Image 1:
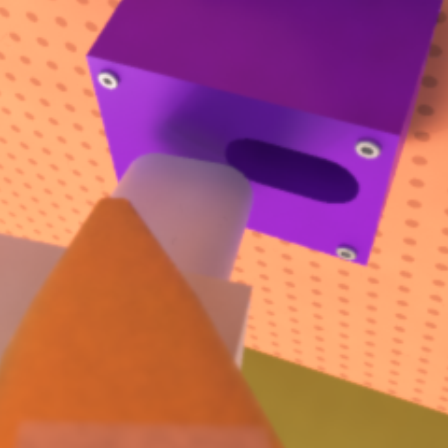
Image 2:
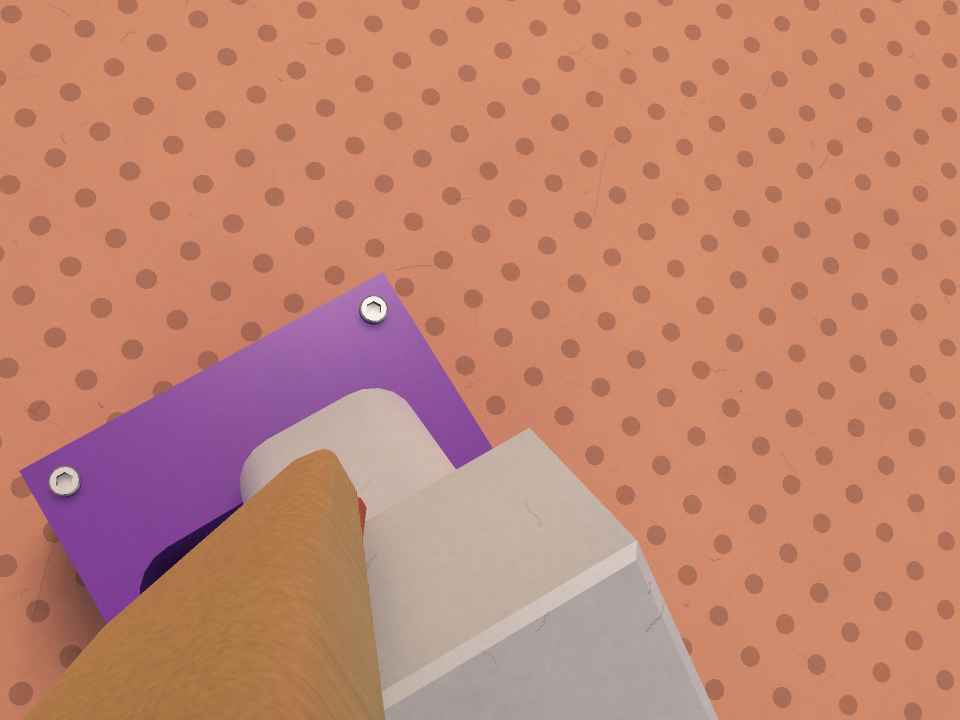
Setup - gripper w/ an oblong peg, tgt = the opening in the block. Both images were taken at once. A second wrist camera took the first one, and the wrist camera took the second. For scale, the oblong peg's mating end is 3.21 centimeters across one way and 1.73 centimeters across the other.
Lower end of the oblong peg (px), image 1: [188, 190]
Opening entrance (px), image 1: [289, 171]
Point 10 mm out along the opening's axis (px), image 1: [276, 205]
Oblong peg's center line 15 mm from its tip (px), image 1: [174, 219]
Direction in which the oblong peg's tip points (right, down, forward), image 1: [0.27, -0.40, 0.88]
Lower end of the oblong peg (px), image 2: [331, 458]
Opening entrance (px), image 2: [233, 568]
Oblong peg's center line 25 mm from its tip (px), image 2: [360, 521]
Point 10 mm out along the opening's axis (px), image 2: [232, 564]
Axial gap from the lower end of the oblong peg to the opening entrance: 9.0 mm
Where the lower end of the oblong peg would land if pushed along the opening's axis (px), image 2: [327, 465]
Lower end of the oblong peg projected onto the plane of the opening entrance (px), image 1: [201, 162]

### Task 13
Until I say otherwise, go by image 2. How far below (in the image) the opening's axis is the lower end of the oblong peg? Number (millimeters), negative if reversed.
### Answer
-18.0

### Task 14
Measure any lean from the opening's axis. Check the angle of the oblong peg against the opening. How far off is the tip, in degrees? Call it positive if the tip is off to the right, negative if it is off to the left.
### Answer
-7.8°

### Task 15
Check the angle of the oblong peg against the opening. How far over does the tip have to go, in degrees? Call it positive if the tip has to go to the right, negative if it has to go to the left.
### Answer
+7.8°

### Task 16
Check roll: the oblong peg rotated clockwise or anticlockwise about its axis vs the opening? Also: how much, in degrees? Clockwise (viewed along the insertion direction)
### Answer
0.2° anticlockwise

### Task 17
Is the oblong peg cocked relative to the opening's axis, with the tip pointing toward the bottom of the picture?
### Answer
No

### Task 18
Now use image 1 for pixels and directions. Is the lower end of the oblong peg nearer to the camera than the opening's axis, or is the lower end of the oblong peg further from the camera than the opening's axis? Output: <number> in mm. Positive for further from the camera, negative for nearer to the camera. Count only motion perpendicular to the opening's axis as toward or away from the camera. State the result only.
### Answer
12.0

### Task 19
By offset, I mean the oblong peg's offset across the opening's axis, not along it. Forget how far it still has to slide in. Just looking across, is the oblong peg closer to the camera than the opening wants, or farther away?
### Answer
farther away
